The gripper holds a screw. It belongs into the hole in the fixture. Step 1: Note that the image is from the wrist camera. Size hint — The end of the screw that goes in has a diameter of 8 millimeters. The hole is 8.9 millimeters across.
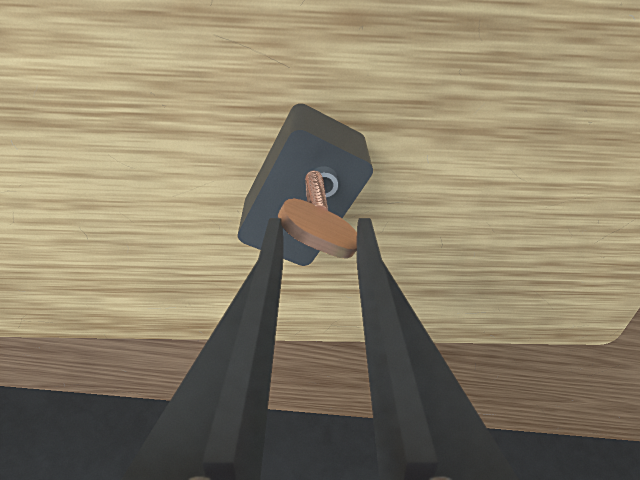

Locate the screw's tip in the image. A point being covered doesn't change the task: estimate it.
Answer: (314,178)

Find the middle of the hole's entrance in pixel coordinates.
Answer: (323,185)

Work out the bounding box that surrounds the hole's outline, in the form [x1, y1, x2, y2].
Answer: [314, 176, 333, 193]

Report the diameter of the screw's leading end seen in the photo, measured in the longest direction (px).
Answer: 17 px

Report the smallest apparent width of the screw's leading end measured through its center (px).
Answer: 15 px

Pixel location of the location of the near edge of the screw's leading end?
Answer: (313,170)

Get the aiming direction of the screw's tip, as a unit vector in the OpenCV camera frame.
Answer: [-0.07, -0.55, 0.83]

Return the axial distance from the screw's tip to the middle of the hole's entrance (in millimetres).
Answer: 3.1 mm

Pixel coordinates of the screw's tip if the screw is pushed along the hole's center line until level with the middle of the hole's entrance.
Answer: (313,174)

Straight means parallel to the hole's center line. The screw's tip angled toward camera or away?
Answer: away

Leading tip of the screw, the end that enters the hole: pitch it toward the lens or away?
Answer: Toward the lens

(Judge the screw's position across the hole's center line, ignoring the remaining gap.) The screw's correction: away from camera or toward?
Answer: Away from the camera.

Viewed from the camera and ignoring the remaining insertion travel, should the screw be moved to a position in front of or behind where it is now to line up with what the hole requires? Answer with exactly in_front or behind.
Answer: behind

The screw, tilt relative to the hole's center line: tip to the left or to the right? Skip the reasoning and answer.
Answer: left

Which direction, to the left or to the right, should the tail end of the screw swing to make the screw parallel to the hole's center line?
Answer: left
